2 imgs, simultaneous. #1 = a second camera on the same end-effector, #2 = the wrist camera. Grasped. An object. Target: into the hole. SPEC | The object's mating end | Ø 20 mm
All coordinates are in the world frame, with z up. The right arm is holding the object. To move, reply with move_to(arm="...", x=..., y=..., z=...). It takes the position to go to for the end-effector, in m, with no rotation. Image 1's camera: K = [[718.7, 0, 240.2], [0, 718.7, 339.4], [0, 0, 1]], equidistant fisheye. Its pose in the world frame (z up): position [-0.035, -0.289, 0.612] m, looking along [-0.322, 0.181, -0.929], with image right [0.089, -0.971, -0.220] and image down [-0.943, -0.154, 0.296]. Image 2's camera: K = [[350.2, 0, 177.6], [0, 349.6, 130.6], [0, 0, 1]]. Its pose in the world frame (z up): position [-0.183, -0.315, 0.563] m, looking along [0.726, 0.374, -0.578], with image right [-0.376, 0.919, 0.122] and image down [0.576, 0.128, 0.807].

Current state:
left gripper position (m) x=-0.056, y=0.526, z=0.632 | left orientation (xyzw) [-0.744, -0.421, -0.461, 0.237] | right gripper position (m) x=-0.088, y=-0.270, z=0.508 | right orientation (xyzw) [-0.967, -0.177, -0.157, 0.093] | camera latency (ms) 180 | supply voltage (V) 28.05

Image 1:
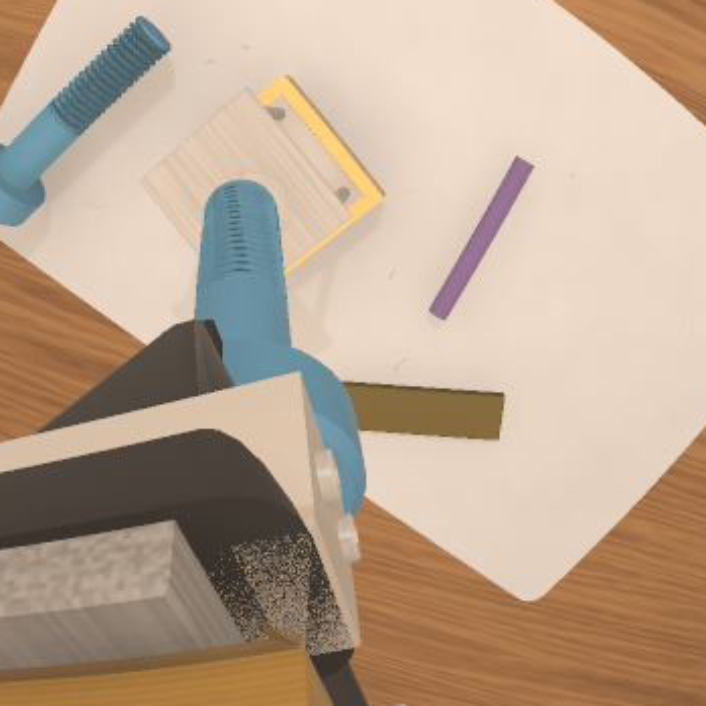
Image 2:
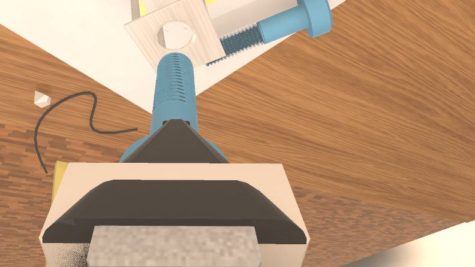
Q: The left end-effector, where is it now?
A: x=-0.056, y=0.526, z=0.632
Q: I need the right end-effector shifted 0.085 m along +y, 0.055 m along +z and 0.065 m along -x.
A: move_to(arm="right", x=-0.153, y=-0.185, z=0.563)
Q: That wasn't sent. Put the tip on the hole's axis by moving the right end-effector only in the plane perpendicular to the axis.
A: move_to(arm="right", x=-0.090, y=-0.268, z=0.508)
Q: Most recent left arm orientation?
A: [-0.744, -0.421, -0.461, 0.237]
